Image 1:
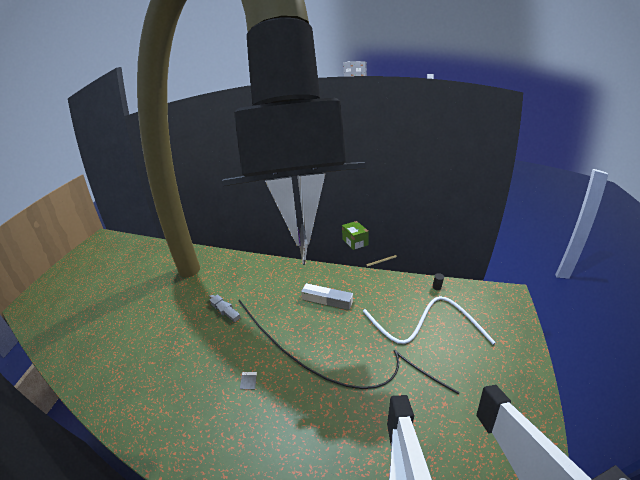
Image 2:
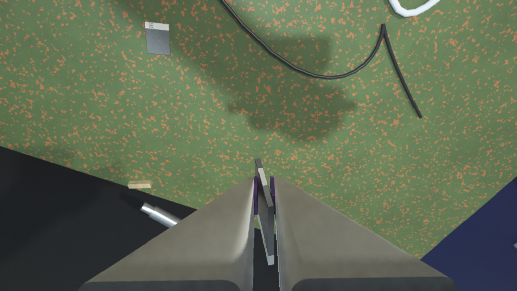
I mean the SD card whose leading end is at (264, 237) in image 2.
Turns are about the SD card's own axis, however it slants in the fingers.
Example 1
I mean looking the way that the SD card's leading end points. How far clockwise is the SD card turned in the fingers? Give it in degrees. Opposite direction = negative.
-10
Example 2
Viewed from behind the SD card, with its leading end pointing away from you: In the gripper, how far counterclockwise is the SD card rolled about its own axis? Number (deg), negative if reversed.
+10
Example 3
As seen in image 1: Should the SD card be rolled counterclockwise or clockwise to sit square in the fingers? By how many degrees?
counterclockwise, 10°
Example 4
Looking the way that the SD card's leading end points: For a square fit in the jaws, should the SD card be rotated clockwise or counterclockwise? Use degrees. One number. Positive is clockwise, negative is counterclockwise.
+10
